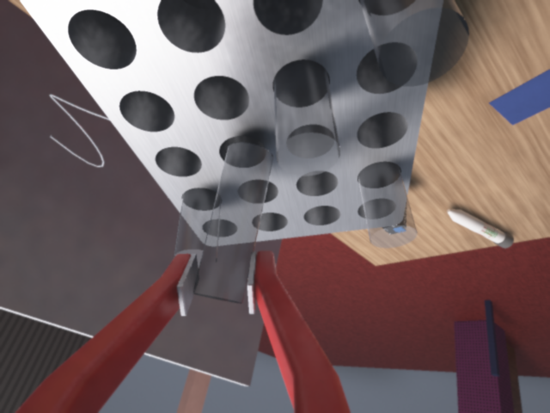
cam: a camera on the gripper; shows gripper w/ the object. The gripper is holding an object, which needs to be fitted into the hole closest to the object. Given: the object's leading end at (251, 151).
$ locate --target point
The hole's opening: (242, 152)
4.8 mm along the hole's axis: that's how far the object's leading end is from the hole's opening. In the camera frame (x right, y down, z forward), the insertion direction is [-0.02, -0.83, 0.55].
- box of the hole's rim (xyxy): [219, 135, 265, 167]
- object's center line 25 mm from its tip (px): (241, 195)
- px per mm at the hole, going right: 1.8
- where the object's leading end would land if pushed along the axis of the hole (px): (251, 144)

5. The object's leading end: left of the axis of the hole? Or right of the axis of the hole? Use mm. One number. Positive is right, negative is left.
4.7

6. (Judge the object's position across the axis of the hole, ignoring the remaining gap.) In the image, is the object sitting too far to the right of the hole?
Yes

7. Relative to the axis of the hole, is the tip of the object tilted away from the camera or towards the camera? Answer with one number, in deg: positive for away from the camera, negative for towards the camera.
-22

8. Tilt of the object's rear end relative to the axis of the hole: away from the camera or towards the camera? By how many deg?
22° away

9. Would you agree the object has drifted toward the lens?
Yes

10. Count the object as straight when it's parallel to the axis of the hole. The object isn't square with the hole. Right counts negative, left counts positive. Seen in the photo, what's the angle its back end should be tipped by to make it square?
-11°

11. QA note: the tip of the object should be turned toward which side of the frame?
Left
